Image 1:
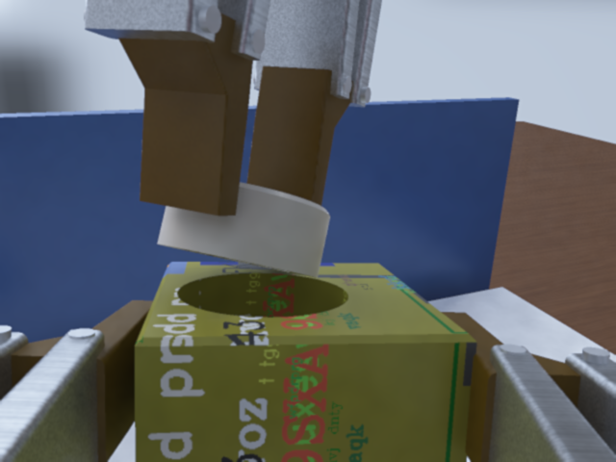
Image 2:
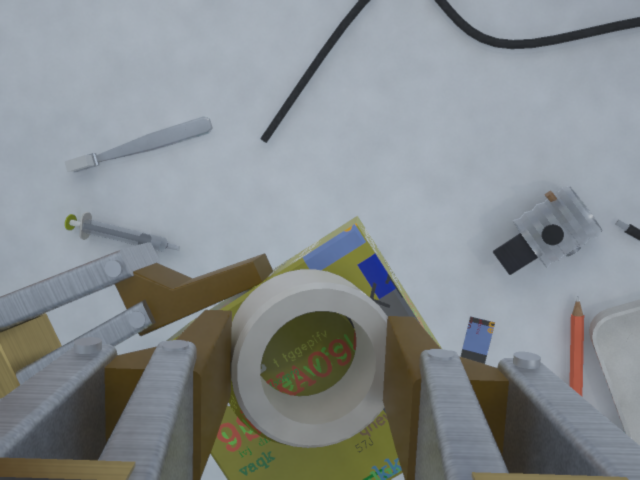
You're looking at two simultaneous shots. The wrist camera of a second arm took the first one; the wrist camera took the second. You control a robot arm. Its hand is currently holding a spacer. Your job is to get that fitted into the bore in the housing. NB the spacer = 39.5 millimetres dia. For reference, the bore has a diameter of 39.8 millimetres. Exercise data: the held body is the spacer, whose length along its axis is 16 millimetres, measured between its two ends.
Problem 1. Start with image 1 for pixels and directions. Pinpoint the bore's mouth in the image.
(263, 292)

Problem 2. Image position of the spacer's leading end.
(238, 261)

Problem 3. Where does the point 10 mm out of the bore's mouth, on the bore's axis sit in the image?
(265, 250)

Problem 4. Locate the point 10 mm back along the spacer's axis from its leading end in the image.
(247, 221)

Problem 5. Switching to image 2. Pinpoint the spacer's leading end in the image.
(305, 345)

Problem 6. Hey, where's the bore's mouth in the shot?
(294, 373)

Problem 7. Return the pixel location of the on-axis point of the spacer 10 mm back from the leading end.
(313, 358)

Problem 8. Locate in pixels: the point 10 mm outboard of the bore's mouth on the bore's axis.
(290, 385)

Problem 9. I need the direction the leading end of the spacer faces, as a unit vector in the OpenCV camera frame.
[-0.21, -0.14, 0.97]

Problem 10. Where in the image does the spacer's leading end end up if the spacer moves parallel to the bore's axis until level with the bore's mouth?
(307, 340)

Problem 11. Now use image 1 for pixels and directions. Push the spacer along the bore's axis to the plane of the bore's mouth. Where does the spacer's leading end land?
(237, 284)

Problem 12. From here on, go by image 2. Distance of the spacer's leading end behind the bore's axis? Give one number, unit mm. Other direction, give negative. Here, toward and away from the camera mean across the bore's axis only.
-9.6

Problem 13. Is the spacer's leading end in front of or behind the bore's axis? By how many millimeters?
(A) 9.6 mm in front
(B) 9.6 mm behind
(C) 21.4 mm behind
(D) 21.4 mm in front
A
